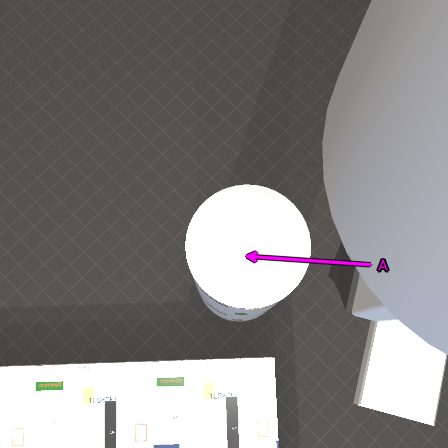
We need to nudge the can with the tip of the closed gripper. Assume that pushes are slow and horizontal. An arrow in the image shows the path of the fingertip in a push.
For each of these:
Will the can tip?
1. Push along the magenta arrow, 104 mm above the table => Yes.
